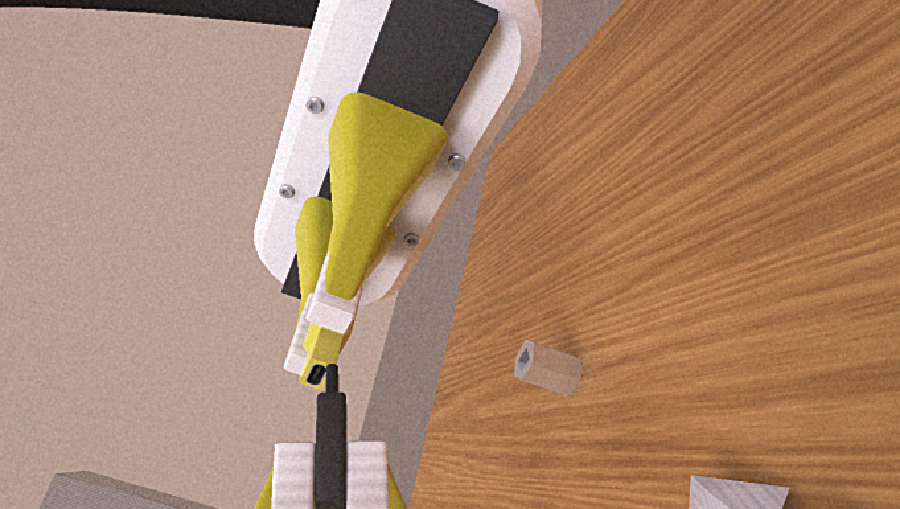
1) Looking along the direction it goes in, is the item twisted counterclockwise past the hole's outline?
Yes.
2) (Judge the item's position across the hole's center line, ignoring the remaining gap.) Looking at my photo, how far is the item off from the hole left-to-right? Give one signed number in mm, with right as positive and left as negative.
+3.2 mm
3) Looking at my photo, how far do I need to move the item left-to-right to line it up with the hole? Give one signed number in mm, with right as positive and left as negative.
-3.2 mm
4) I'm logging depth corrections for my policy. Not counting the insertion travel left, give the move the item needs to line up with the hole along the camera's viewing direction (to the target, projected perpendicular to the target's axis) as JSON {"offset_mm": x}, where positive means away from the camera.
{"offset_mm": 4.9}
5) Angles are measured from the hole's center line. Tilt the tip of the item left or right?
Right
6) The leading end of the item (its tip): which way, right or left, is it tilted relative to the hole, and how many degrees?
Left, 13°
